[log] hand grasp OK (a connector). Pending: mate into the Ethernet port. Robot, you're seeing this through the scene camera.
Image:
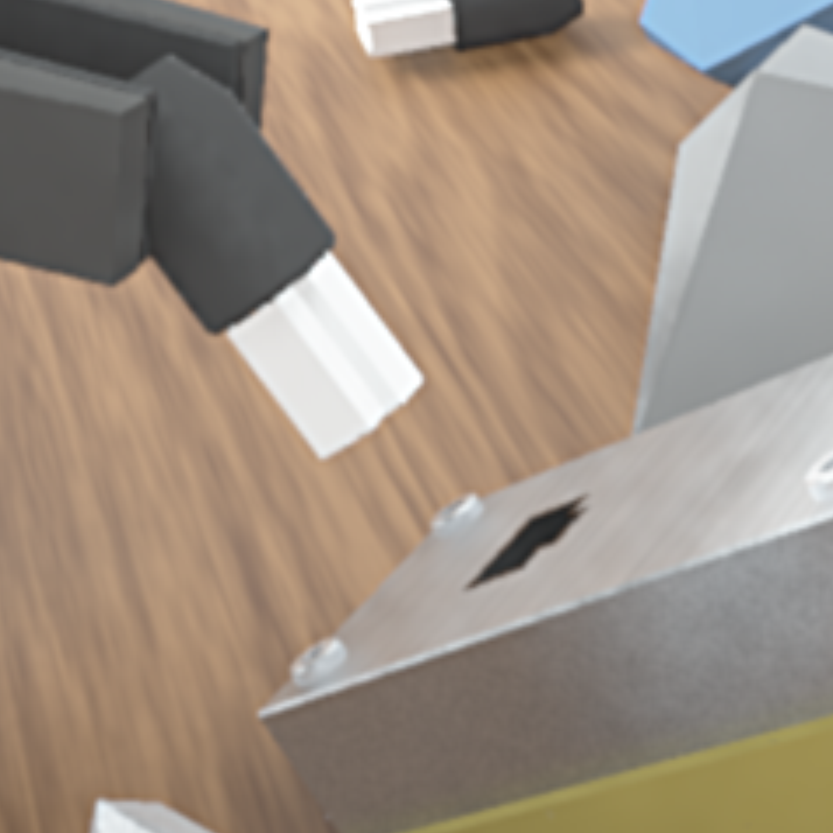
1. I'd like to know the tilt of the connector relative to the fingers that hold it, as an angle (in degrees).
45
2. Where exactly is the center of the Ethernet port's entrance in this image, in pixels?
[526, 542]
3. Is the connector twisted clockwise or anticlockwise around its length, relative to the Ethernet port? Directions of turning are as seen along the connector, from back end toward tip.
Anticlockwise
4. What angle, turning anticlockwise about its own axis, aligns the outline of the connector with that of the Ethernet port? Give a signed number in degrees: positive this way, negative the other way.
-11
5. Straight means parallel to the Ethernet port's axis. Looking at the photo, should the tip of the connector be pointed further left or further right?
It should be pointed further left.
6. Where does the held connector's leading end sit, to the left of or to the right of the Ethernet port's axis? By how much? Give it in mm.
5 mm left
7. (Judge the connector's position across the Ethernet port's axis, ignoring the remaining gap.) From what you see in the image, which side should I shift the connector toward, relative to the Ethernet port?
The right
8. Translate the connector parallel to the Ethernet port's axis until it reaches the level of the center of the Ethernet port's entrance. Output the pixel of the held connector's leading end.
[480, 576]
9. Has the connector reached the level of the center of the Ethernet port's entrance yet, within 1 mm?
No
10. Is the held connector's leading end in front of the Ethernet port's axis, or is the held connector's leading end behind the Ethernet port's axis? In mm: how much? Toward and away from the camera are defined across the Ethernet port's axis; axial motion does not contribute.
1 mm in front
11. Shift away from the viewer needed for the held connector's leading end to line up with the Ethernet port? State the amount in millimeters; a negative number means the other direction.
1
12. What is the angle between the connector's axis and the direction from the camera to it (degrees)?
82
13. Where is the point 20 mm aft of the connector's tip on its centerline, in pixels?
[244, 246]
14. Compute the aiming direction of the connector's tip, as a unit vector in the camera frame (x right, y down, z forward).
[0.59, 0.80, 0.13]
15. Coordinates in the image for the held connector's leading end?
[371, 417]
